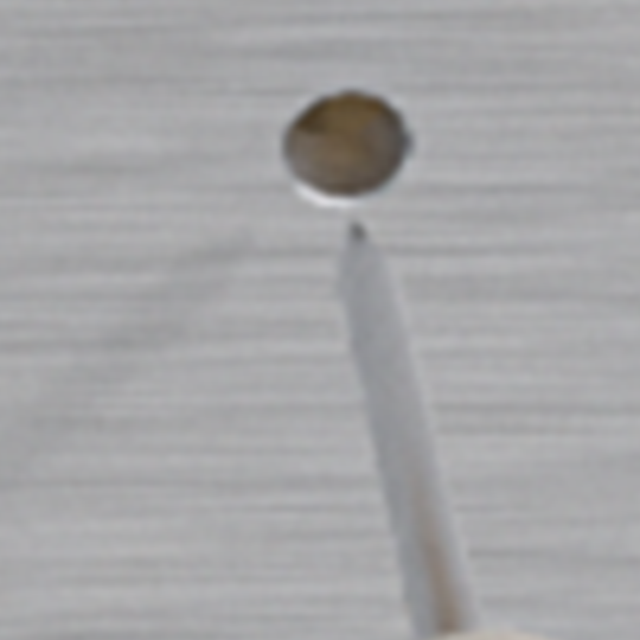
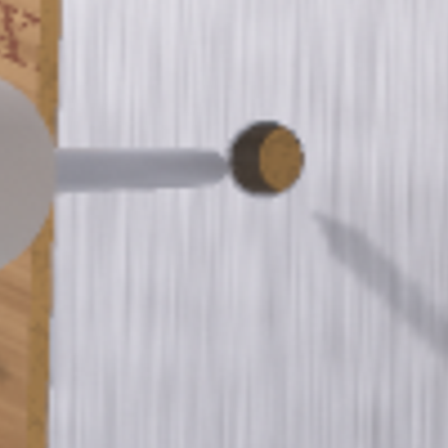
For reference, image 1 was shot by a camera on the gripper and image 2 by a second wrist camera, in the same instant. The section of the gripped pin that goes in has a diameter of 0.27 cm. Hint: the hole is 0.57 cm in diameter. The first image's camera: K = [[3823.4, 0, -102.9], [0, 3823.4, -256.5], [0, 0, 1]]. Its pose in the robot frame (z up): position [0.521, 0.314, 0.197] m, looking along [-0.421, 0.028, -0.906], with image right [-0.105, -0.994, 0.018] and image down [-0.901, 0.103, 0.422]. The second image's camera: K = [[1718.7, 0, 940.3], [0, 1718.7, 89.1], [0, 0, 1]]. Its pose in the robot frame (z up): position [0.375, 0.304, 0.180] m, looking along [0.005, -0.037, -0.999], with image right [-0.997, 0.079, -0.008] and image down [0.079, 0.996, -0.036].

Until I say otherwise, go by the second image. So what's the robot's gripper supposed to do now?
It's lined up and straight, so guide it straight in.
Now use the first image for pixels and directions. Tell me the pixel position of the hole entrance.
(347, 149)
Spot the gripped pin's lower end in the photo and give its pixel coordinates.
(352, 223)
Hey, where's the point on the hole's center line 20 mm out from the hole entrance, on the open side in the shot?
(408, 401)
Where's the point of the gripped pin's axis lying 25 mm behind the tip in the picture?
(434, 573)
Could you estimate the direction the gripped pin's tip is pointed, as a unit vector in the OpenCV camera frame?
[-0.02, -0.42, 0.91]
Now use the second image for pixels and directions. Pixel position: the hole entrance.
(264, 159)
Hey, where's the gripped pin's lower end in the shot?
(231, 167)
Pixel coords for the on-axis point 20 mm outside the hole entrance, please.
(143, 161)
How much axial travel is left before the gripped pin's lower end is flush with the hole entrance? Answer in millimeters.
6.2 mm
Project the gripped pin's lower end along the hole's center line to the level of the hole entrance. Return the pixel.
(265, 166)
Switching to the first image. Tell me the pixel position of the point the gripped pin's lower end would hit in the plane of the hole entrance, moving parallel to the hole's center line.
(335, 150)
